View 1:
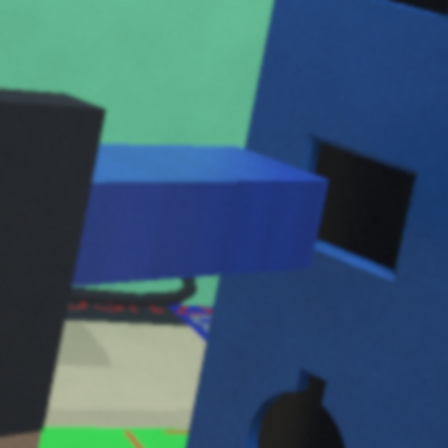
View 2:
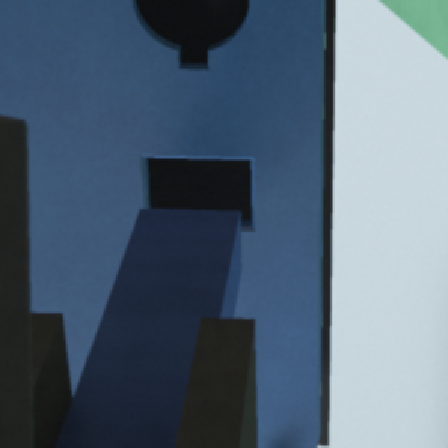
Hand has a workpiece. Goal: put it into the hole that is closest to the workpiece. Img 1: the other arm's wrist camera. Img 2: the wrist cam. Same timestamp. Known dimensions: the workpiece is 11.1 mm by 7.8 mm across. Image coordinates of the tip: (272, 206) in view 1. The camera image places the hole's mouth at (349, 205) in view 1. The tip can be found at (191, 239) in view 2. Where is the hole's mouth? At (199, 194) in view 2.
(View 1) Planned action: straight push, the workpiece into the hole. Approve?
Yes. It's lined up and straight, so push it straight in.
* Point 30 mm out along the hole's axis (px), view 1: (89, 211)
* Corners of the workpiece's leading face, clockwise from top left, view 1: (237, 146), (328, 180), (310, 268), (220, 230)
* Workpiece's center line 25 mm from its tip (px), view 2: (150, 398)
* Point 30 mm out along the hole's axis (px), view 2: (156, 363)
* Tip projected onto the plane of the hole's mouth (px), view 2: (202, 194)
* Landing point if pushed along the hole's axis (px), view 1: (346, 204)
